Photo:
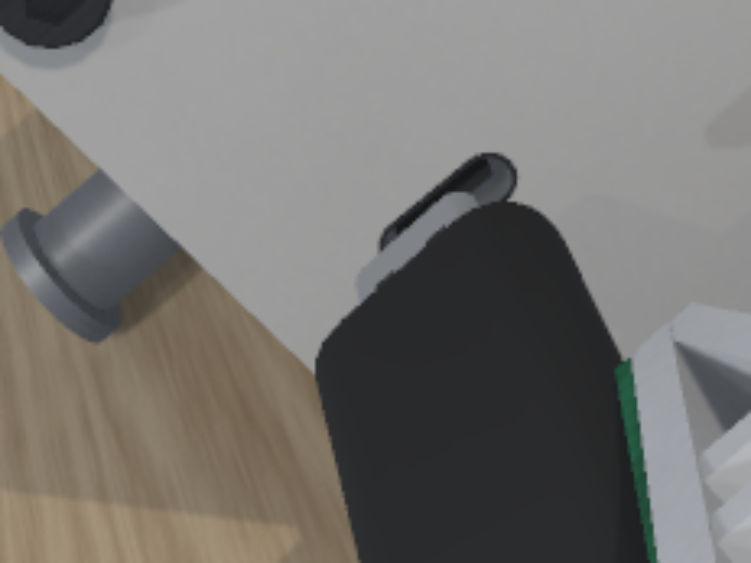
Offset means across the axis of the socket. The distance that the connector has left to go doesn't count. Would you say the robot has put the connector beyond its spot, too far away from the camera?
No
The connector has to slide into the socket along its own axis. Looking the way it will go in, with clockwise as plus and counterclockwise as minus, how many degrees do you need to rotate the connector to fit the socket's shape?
+2°
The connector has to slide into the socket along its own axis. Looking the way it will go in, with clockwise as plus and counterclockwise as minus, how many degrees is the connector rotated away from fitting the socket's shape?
-2°
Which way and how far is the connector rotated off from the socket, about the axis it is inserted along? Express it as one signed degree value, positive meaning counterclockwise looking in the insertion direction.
+2°
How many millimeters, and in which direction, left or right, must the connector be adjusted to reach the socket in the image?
2.3 mm, right
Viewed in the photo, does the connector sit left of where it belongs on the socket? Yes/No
Yes
